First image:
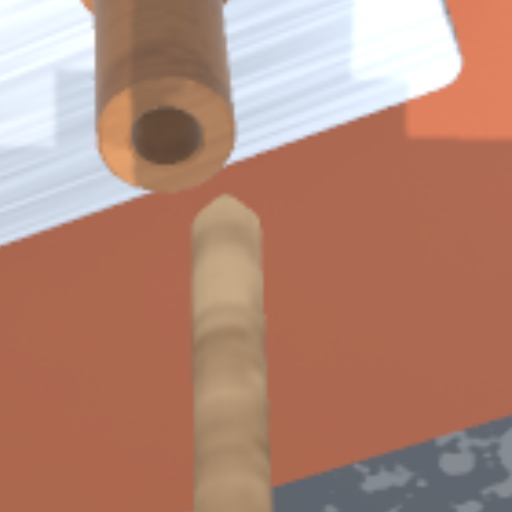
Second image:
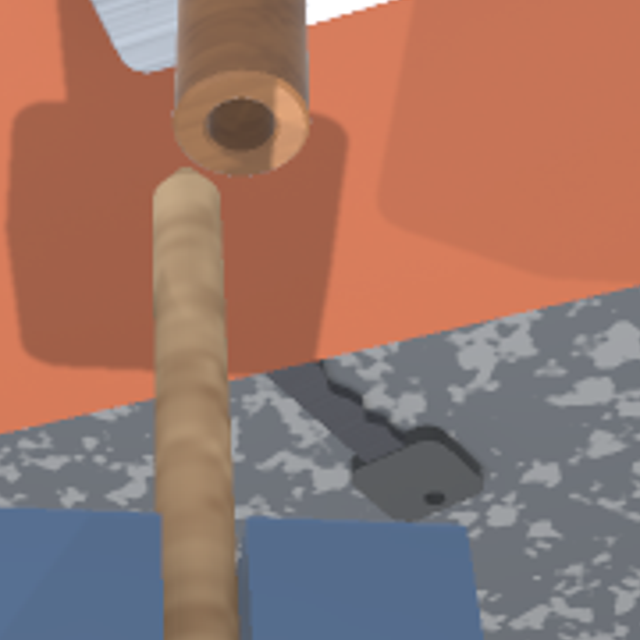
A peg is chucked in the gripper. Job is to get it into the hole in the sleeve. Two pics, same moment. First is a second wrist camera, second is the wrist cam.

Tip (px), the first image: (225, 201)
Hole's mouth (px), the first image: (166, 139)
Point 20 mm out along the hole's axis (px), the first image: (177, 315)
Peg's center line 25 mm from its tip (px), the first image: (231, 455)
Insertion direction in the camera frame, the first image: [-0.02, -0.73, 0.68]
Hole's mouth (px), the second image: (241, 128)
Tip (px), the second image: (185, 173)
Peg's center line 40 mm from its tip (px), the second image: (197, 605)
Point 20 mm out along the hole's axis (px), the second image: (239, 316)
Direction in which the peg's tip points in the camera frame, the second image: [0.02, -0.76, 0.65]
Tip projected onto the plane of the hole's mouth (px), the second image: (188, 116)
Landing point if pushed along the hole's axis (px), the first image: (220, 148)
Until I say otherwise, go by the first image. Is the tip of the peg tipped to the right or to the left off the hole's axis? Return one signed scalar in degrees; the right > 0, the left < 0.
+3
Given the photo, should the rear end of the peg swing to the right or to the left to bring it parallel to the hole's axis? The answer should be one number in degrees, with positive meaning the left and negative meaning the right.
-3
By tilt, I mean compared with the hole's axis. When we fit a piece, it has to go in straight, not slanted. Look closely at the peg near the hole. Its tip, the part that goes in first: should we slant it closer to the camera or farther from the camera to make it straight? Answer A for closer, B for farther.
B
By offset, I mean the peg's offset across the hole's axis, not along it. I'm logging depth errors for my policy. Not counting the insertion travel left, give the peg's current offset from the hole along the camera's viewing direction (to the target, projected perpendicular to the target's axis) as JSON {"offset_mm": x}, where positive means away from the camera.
{"offset_mm": 1.3}
